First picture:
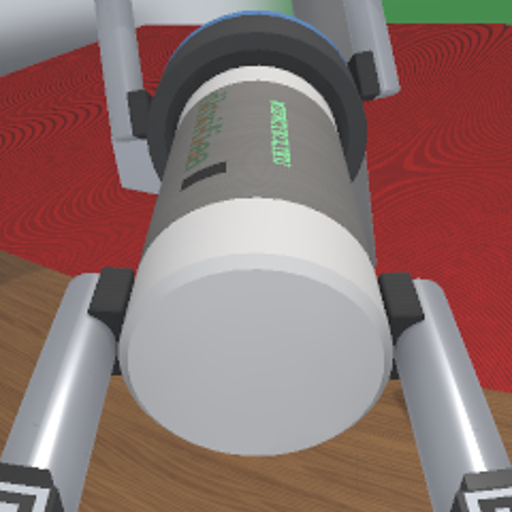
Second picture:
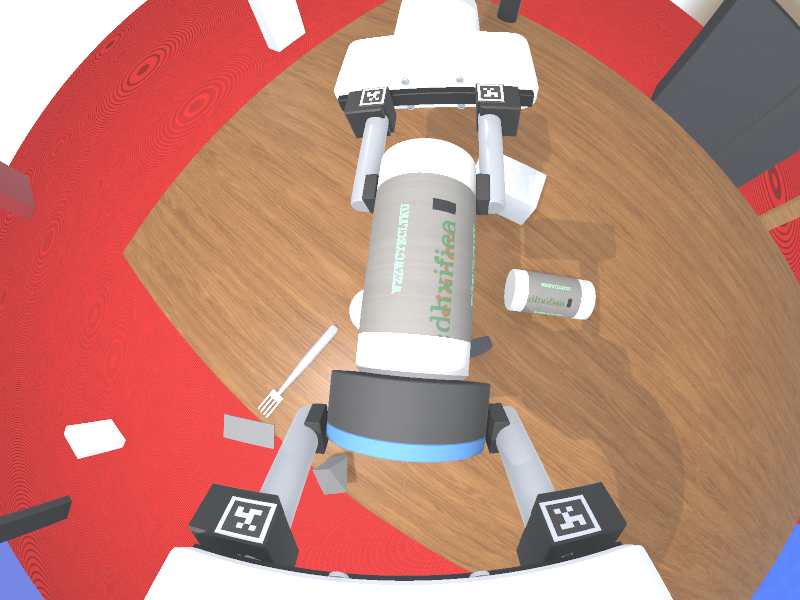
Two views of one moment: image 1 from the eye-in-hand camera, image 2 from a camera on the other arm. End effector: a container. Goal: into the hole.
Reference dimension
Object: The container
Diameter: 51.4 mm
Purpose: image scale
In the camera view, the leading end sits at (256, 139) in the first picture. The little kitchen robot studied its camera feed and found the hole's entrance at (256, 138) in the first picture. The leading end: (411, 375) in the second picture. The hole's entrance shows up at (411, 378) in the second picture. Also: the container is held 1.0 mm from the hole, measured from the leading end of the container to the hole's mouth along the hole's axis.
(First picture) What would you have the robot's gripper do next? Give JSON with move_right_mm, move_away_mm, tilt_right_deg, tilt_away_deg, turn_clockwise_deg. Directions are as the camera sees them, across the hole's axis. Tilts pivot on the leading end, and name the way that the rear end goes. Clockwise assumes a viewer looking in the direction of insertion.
{"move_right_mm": 0.0, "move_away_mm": 0.0, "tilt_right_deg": 0, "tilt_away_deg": 0, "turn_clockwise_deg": 0}
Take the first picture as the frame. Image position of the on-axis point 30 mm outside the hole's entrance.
(256, 179)
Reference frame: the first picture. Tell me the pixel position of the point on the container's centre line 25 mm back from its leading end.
(256, 173)
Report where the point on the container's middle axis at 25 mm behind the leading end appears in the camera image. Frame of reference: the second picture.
(416, 321)
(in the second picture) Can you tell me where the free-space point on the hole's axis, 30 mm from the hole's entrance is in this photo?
(416, 313)
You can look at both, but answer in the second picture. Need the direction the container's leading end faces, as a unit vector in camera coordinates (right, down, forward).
[-0.09, 0.98, -0.20]
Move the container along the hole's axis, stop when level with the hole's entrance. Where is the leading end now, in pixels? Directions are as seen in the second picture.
(411, 378)
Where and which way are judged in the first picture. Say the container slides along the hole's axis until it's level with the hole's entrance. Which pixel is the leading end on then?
(256, 138)
